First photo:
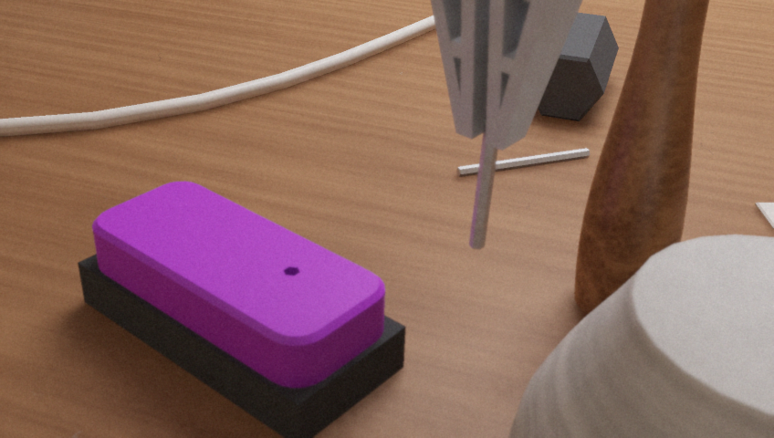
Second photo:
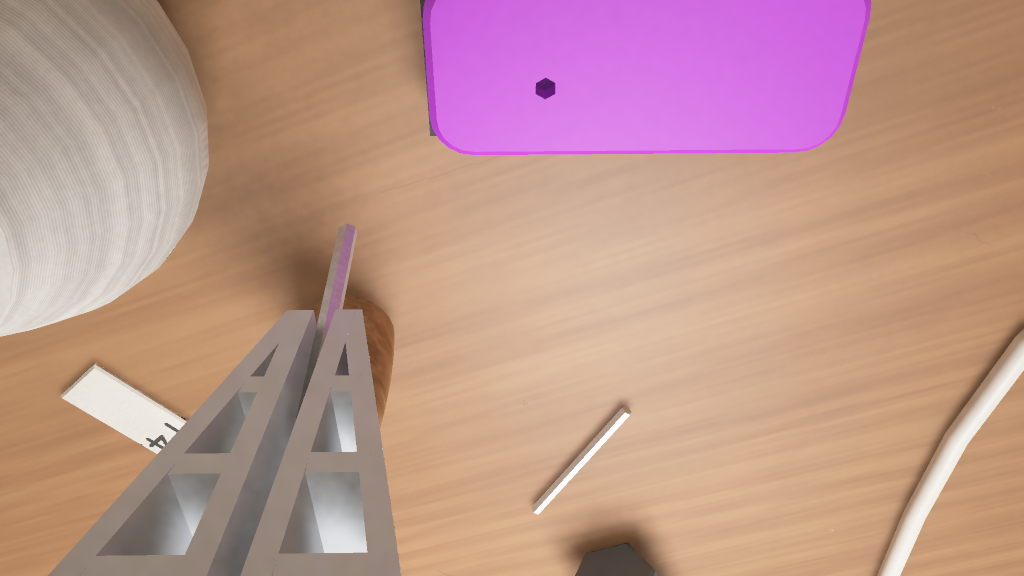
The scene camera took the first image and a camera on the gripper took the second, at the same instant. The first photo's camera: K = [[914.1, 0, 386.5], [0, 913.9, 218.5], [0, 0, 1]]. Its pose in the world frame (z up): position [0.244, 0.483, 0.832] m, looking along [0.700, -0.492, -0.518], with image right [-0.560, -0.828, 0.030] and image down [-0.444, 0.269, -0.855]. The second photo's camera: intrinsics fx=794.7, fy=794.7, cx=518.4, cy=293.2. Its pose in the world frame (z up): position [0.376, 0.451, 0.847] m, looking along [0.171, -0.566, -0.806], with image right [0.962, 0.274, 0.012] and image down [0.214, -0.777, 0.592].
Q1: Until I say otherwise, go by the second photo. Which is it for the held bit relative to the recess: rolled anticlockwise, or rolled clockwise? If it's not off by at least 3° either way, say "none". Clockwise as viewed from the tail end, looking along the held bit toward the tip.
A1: none

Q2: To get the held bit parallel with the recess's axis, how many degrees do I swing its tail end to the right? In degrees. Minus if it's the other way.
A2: -2.2

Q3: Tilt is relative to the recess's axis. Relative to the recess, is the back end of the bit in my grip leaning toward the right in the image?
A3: Yes

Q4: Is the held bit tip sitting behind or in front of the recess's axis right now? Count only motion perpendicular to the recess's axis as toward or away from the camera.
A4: Behind

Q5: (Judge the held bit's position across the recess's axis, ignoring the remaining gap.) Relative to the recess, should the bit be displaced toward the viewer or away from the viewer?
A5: Toward the viewer

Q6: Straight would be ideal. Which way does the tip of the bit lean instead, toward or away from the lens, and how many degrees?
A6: Toward the lens, 5.1°

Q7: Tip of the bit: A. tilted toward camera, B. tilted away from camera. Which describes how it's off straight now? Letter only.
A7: A

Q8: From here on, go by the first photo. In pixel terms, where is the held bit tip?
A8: (476, 246)

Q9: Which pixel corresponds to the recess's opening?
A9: (291, 271)

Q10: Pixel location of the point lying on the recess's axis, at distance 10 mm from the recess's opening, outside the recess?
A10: (290, 234)

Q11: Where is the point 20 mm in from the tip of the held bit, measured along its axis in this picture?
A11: (487, 161)

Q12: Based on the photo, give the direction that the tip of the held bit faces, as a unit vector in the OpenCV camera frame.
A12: [-0.07, 0.89, 0.44]

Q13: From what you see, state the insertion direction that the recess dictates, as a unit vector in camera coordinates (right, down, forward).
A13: [-0.03, 0.85, 0.52]

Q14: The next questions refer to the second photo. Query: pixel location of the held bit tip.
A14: (348, 230)

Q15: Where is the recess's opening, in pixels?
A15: (545, 88)

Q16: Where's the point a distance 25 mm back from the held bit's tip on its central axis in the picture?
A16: (327, 327)

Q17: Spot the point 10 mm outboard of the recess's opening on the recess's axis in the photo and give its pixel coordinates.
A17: (547, 111)

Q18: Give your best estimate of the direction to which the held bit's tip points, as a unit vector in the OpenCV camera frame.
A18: [-0.03, -0.66, 0.75]

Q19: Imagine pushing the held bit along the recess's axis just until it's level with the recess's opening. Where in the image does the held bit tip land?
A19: (358, 196)

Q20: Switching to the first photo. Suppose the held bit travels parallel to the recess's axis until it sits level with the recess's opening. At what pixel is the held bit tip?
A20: (472, 291)

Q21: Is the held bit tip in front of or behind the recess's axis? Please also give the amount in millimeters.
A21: In front, 5.8 mm

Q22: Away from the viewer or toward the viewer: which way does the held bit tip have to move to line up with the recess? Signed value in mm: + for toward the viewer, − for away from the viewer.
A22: -5.8
